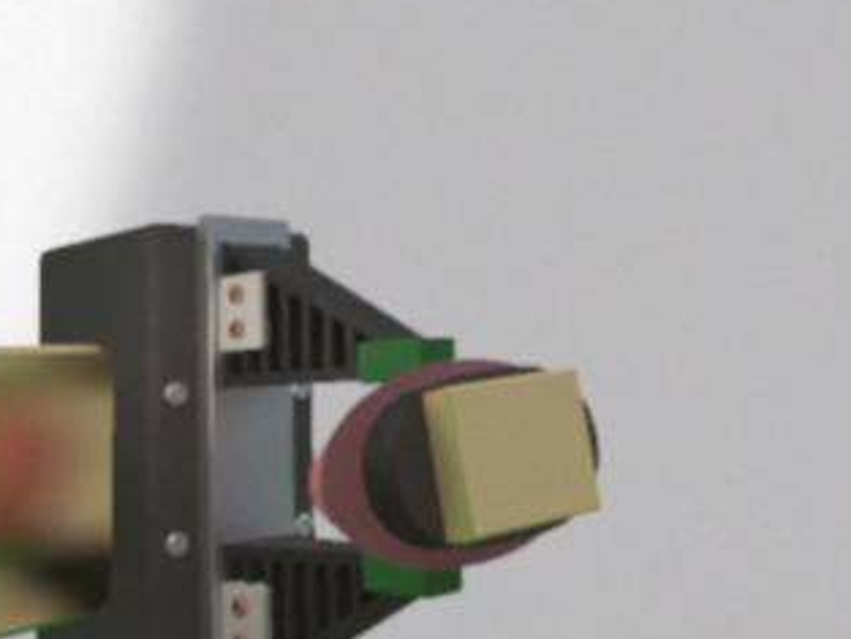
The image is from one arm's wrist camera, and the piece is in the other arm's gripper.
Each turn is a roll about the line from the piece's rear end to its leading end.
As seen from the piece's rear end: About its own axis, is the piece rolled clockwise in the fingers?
yes
